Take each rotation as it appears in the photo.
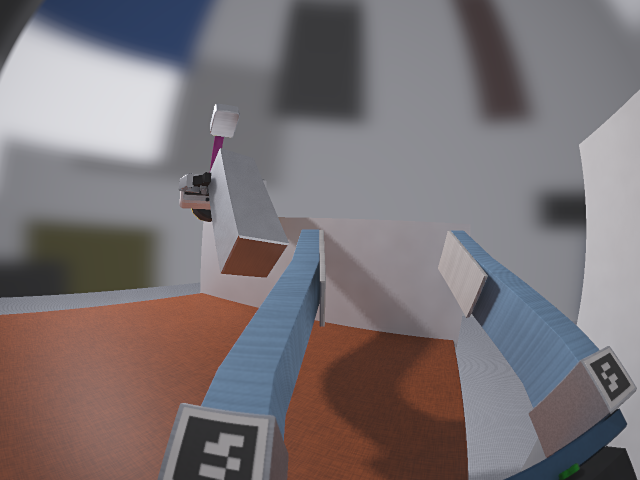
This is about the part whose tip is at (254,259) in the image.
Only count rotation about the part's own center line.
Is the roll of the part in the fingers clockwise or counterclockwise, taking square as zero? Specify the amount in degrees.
Clockwise, 10.3°
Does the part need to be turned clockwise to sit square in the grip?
No
